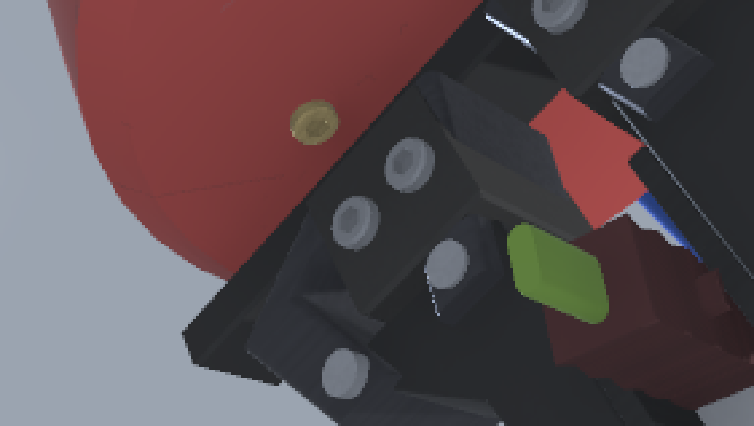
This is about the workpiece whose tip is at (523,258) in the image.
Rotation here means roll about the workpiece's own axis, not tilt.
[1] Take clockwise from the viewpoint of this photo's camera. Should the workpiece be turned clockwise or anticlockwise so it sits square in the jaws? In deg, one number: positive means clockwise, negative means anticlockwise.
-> -20
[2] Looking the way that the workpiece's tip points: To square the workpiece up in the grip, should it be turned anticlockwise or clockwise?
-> clockwise
